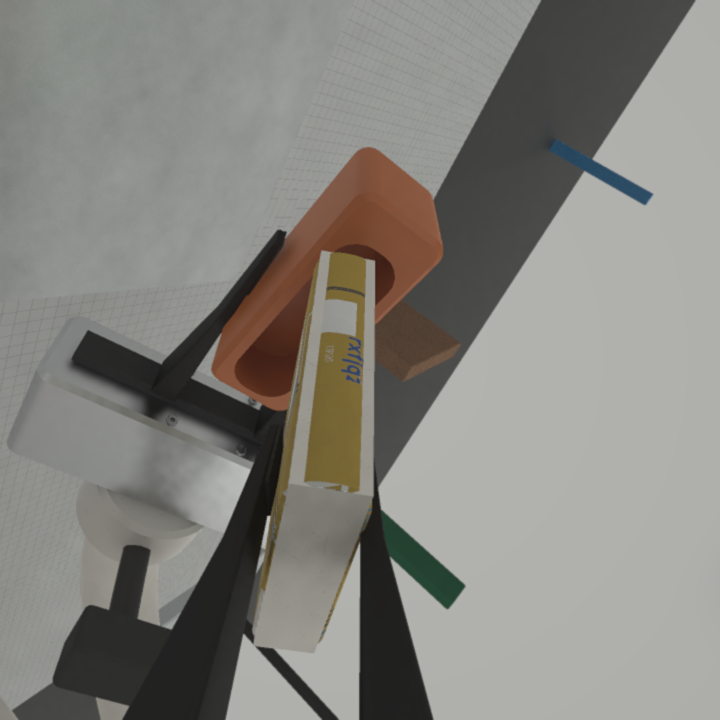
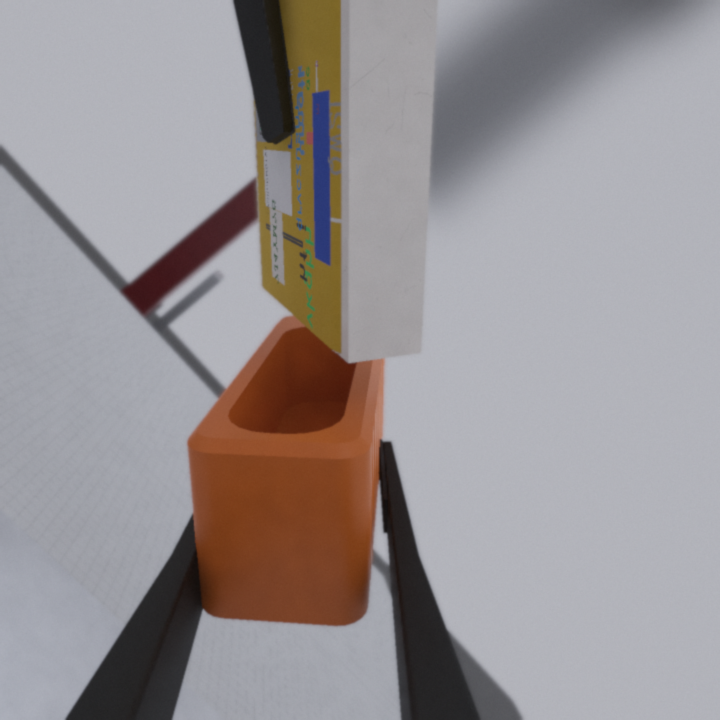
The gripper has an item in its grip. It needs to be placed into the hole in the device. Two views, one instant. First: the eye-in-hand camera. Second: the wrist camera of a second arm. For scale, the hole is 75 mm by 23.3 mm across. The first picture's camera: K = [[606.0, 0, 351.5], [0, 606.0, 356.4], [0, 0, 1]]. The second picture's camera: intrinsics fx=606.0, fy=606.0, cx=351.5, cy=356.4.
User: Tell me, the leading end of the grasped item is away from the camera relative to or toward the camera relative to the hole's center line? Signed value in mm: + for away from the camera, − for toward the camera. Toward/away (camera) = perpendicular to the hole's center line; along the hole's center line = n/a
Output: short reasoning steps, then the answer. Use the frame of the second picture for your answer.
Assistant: The second picture: leading end at (326, 312), hole at (307, 366)
The first picture: leading end at (327, 343), hole at (309, 328)
Let g be the gap along the axis, d the offset away from the second picture's camera, and s the offset to the right in the second picture
s ≈ 4.6 mm
In the second picture it looks 13.3 mm out along the axis: 0.94 g + 0.33 d - 0.01 s = 13.3
In the first picture it looks 4.3 mm out along the axis: 0.6 g - 0.74 d + 0.31 s = 4.3
Solving: g = 12.1 mm, d = 5.9 mm
Answer: 5.9
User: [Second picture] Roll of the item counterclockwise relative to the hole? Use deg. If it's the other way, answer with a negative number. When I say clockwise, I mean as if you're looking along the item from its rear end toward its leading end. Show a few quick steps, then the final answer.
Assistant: Across its leading end, its midline runs from (294, 316) to (356, 309)
Matched to the hole, that would run from (293, 311) to (359, 313)
So it's rolled about 27° counterclockwise
Answer: 27
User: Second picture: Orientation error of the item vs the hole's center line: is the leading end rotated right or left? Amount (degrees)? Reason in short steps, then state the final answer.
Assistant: Leading end at (326, 312)
50 mm back along its center line: (323, 92)
If it were straight, that would be at (324, 93)
The difference has a component of 0.7 px left
At about 4.55 px/mm, that's 0.7 / 4.55 = 0.2 mm
Its rear end leans asin(0.2 / 50) = 0° that way
Answer: 0°
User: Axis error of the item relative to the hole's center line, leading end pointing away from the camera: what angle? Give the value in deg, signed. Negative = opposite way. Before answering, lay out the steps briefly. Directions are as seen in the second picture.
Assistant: If it were straight, the item would be seen about 76° from end-on
It's seen about 74° from end-on
Its rear end leans 76 - 74 = 2° toward the camera, so its leading end points away from the camera
Answer: 2
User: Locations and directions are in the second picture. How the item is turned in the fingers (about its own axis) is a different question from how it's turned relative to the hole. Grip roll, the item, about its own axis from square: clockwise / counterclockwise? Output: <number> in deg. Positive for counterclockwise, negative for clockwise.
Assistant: -12
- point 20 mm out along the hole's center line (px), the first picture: (305, 365)
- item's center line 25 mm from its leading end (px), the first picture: (322, 397)
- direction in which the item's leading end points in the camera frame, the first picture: [0.03, -0.65, 0.76]
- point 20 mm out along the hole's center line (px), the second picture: (306, 286)
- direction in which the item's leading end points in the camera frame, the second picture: [0.00, 0.94, 0.34]
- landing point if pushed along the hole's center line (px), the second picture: (326, 359)
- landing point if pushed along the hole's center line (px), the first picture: (329, 321)
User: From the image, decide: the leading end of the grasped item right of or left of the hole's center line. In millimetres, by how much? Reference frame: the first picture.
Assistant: right, 6.6 mm
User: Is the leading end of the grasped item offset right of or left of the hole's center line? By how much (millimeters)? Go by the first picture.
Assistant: right, 6.6 mm
